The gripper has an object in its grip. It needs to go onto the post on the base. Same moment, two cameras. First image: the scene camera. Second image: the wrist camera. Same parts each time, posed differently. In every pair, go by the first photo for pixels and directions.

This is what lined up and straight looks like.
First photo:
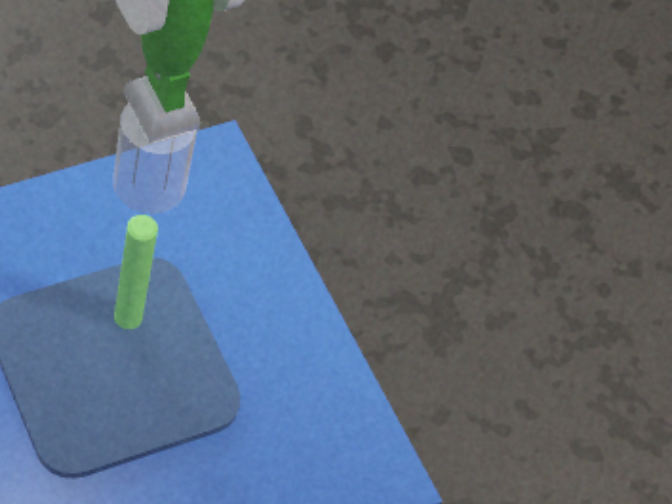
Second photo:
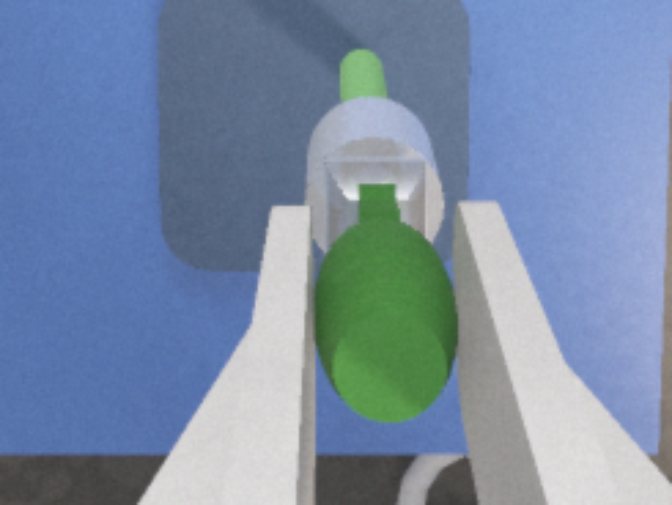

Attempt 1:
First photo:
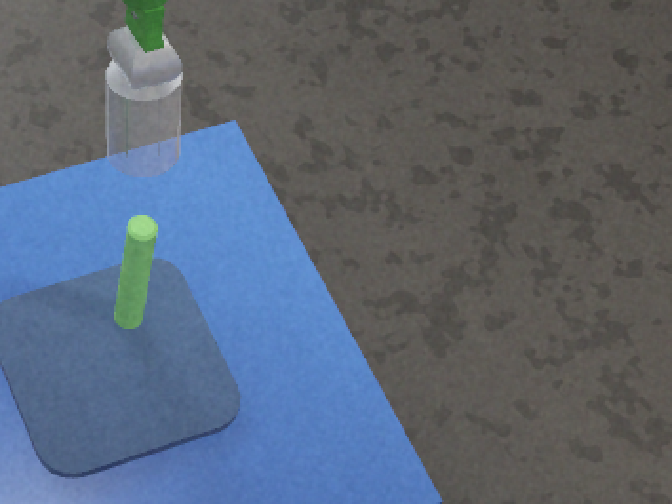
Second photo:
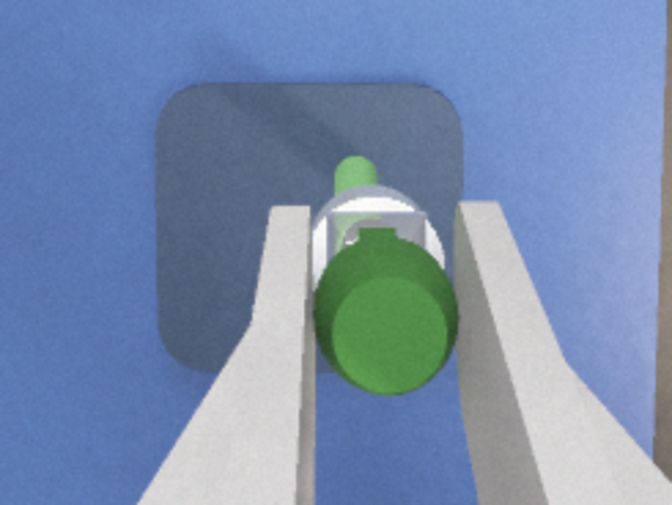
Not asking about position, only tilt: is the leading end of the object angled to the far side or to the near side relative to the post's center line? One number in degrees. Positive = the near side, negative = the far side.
10

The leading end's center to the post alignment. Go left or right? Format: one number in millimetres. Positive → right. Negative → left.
2.4
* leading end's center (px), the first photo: [142, 152]
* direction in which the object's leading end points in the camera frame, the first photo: [0.04, 0.72, 0.69]
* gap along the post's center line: 18.9 mm

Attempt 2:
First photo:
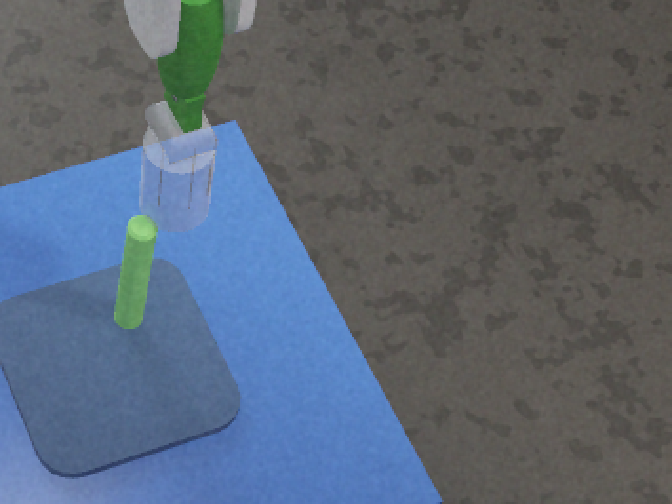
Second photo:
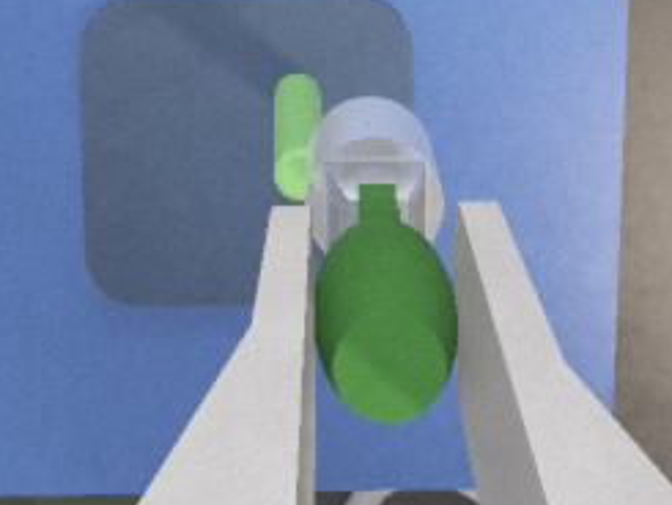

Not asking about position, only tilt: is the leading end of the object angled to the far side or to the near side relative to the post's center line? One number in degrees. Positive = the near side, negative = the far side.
1

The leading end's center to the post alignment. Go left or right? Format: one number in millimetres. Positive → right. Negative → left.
-6.0
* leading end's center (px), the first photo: [174, 204]
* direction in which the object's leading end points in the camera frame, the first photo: [0.01, 0.61, 0.80]
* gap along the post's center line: 0.6 mm

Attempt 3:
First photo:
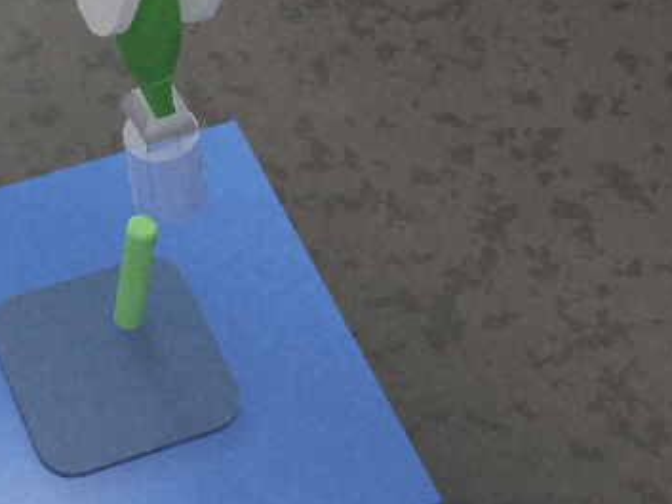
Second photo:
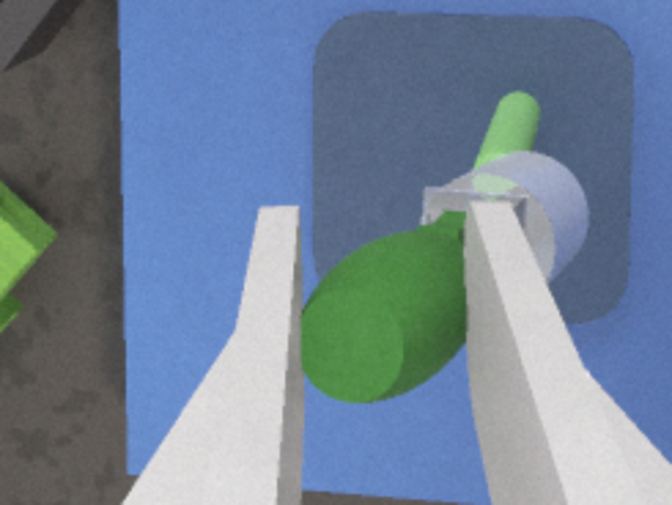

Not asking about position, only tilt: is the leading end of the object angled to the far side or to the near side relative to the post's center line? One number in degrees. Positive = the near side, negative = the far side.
1

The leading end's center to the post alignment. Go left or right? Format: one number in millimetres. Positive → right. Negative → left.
-4.6
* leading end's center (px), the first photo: [169, 195]
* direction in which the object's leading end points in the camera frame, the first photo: [0.14, 0.62, 0.77]
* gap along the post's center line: 11.3 mm

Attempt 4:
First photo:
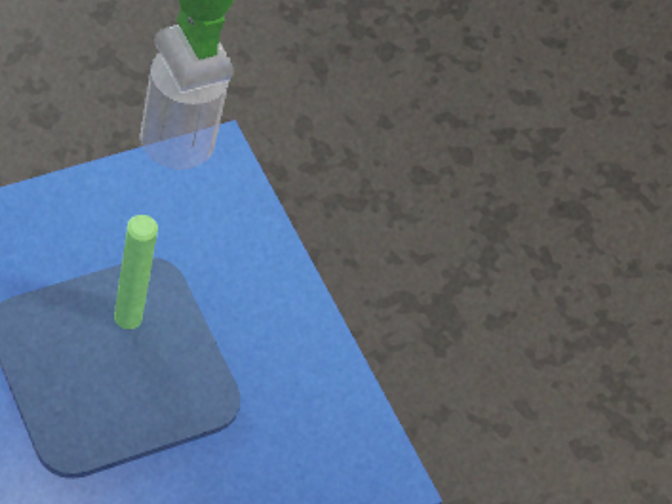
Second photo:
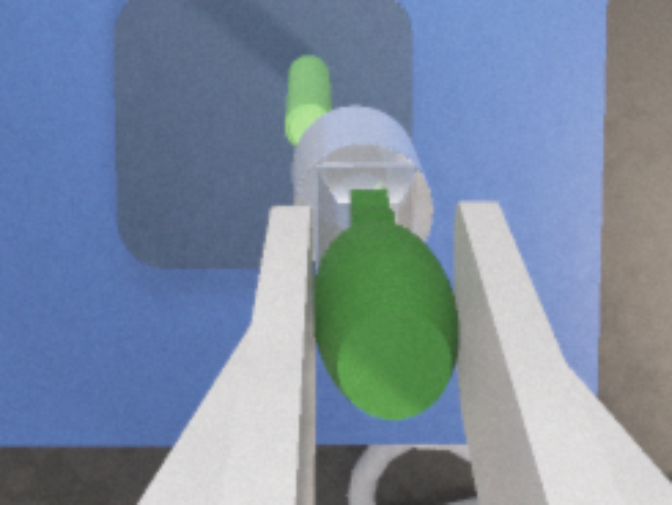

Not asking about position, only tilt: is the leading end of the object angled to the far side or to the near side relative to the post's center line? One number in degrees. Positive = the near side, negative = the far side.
1

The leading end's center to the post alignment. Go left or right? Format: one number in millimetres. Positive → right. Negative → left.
-4.3
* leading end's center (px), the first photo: [177, 139]
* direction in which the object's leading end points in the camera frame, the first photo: [-0.05, 0.59, 0.80]
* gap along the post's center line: 28.0 mm
